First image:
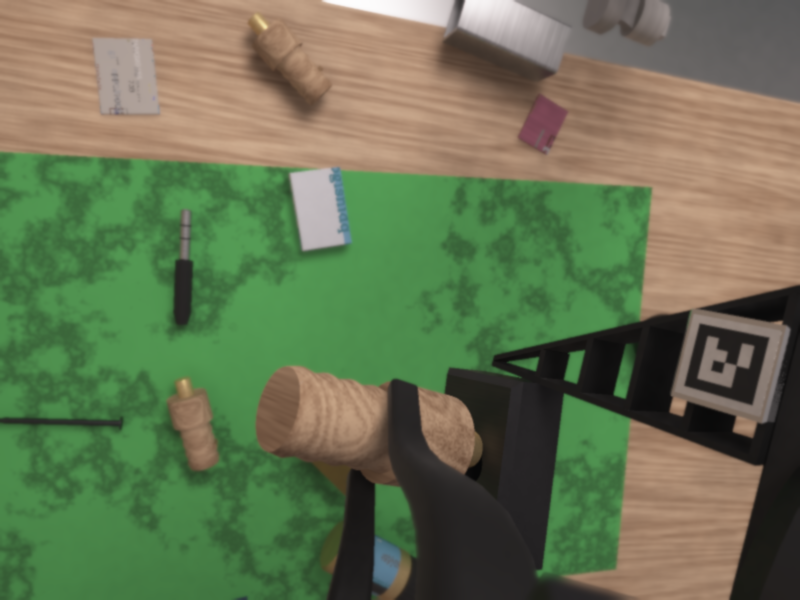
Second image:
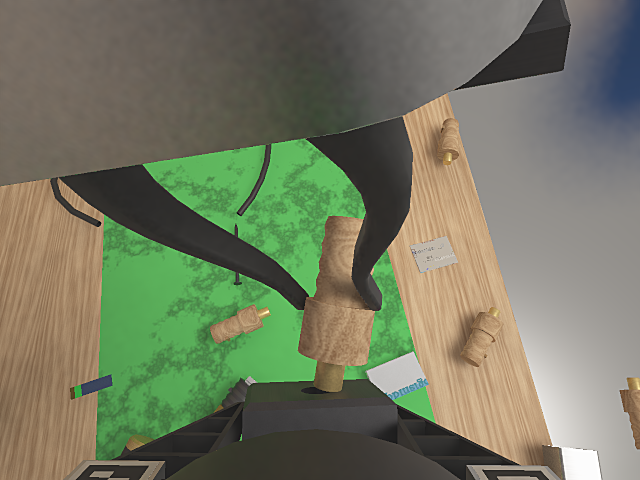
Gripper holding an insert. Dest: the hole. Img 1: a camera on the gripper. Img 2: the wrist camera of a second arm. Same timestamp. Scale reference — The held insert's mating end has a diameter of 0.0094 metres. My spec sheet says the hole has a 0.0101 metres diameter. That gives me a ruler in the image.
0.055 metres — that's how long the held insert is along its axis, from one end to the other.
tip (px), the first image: [469, 449]
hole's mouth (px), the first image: [469, 462]
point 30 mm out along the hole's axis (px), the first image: [366, 462]
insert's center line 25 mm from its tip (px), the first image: [393, 432]
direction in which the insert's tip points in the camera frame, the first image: [0.76, 0.29, 0.59]
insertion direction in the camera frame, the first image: [0.84, 0.14, 0.52]
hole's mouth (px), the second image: [316, 390]
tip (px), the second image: [327, 387]
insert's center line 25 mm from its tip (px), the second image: [339, 310]
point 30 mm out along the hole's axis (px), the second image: [316, 297]
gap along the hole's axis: 1 mm
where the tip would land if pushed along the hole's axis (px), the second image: [327, 390]
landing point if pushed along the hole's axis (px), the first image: [472, 449]

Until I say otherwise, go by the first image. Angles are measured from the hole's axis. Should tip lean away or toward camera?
toward

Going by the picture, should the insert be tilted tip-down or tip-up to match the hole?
tip-up

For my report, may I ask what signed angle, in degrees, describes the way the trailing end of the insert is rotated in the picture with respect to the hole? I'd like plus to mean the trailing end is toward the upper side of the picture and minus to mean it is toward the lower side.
+7°

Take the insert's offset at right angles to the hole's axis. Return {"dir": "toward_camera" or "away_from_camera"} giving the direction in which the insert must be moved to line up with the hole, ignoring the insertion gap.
{"dir": "away_from_camera"}

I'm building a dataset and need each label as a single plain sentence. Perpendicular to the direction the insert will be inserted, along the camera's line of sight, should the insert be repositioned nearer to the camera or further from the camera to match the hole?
It should be repositioned further from the camera.

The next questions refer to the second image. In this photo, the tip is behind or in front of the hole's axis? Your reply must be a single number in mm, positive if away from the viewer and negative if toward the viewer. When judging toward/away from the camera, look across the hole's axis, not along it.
0
